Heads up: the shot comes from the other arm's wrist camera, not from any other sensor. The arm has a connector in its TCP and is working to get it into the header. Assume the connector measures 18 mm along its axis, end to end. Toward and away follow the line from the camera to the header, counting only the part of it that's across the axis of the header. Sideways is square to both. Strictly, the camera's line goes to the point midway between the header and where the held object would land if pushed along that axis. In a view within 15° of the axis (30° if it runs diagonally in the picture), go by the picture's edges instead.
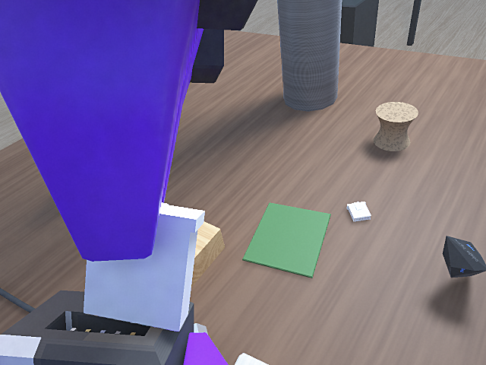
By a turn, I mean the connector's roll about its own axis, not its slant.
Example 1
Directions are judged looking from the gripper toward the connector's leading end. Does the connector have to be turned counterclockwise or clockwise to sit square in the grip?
Counterclockwise
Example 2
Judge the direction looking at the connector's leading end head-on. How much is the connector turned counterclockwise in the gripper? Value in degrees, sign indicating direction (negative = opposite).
16
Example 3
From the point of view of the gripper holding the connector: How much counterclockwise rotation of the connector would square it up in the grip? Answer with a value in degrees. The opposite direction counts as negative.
16
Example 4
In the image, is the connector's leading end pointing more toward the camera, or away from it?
Away
